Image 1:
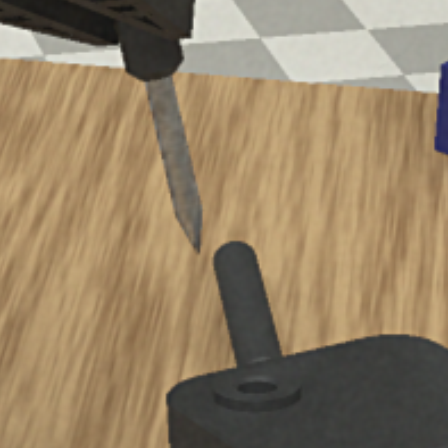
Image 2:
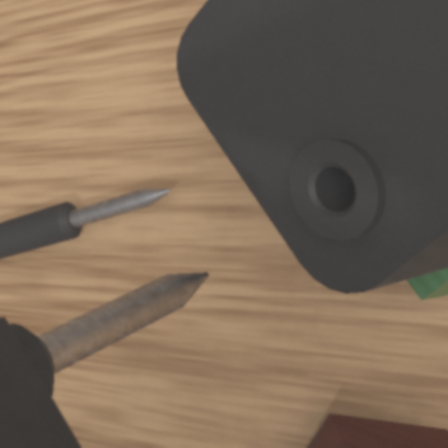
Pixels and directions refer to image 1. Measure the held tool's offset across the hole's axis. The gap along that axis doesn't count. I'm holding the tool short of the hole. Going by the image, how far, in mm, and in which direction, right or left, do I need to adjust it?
9 mm, right

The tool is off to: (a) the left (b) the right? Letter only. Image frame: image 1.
a

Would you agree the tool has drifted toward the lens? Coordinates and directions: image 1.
No

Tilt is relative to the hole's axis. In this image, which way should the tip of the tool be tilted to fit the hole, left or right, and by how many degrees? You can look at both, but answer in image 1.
Left, 9 degrees

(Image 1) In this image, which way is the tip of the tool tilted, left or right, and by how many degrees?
Right, 9 degrees

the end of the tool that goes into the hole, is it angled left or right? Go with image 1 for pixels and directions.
right
